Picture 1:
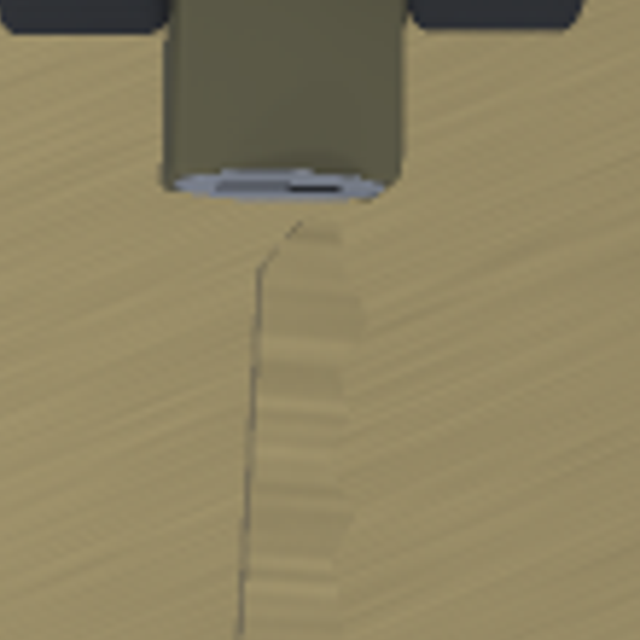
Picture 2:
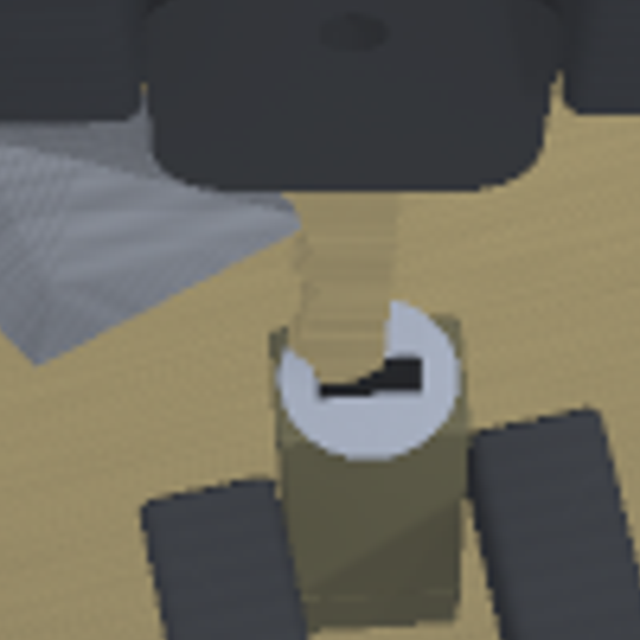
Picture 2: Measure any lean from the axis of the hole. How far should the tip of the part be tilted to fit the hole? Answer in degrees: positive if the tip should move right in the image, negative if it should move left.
+2°

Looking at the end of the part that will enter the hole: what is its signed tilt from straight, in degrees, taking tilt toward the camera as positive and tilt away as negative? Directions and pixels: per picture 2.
-2°

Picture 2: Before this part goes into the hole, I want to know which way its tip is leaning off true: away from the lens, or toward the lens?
Away from the lens

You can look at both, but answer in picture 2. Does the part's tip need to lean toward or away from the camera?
It needs to lean toward the camera.

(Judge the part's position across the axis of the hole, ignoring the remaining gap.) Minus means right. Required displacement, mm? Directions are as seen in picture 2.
-2 mm

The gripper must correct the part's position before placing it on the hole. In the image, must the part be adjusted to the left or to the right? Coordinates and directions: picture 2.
To the right

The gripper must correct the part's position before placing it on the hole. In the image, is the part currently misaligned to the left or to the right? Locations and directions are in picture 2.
To the left
